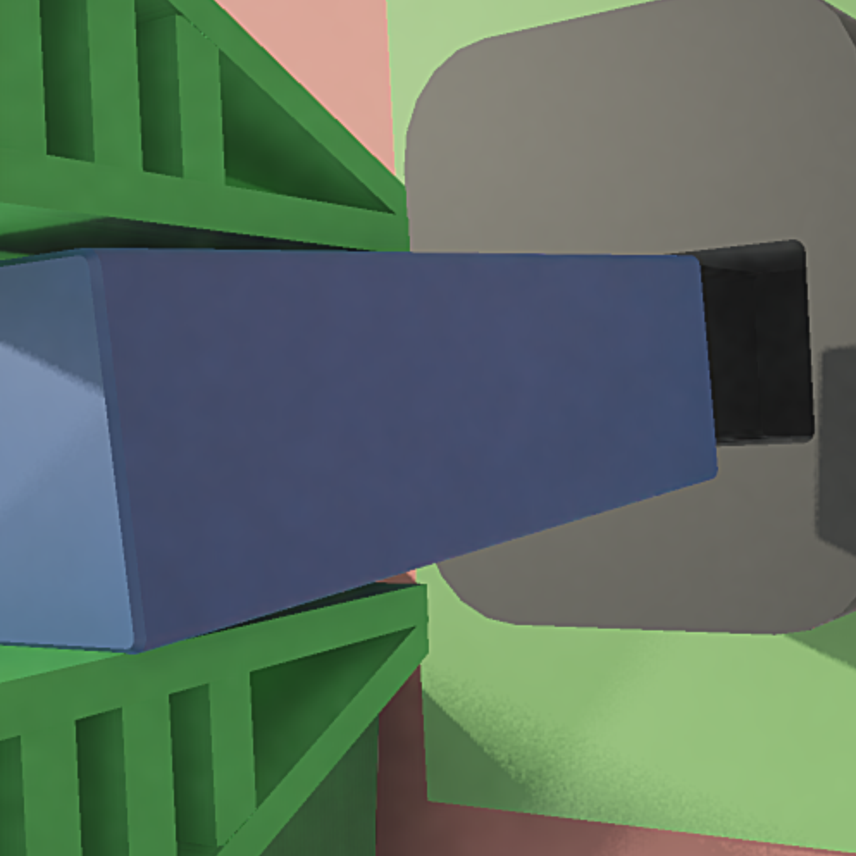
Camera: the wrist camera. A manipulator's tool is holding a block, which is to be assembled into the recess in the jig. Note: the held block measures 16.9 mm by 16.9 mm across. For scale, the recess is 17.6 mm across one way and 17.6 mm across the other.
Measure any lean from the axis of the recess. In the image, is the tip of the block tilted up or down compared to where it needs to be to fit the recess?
up
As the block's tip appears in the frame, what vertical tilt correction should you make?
Tip tilted down
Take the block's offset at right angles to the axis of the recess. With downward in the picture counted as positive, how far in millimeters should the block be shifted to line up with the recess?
-2.3 mm
